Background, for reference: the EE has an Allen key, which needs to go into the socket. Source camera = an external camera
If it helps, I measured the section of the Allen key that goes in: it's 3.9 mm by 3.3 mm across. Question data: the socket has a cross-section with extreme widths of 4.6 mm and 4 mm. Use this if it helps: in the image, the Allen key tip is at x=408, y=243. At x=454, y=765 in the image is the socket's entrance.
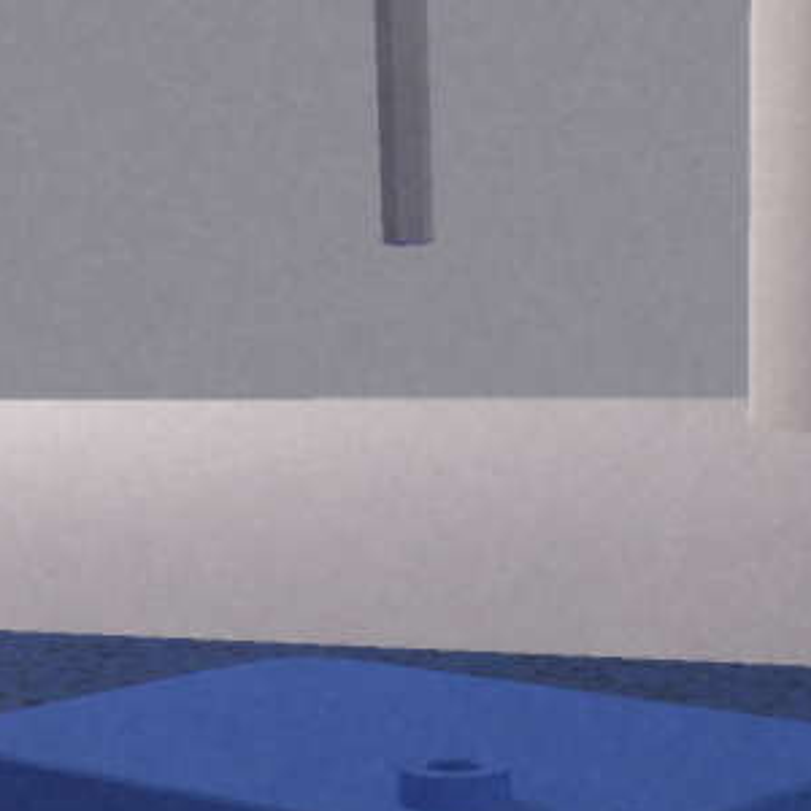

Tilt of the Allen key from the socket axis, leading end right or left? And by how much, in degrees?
Right, 1.0 deg
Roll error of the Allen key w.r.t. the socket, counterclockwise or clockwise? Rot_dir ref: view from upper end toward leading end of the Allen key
Clockwise
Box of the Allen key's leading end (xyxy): [383, 242, 432, 245]
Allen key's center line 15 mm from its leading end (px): x=401, y=37
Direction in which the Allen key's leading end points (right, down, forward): [0.04, 0.97, 0.22]
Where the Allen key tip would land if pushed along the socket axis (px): x=415, y=768
